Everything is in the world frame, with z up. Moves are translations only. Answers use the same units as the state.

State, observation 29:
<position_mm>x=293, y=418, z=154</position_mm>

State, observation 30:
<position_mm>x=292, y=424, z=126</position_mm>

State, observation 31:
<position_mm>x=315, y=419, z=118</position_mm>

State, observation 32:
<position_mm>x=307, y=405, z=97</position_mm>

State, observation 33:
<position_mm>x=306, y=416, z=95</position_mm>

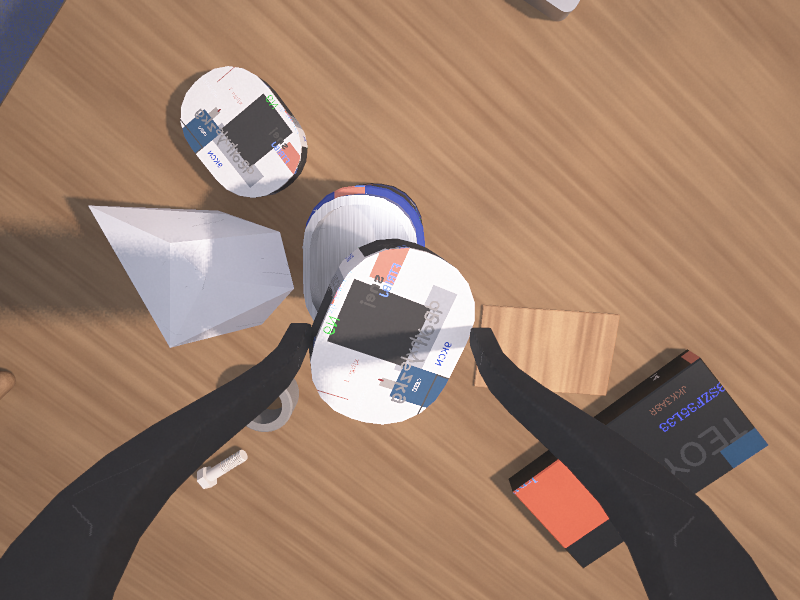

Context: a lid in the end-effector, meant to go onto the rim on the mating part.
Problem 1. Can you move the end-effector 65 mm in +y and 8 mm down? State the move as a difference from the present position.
x=0, y=65, z=-8
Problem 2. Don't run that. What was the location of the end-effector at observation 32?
x=307, y=405, z=97
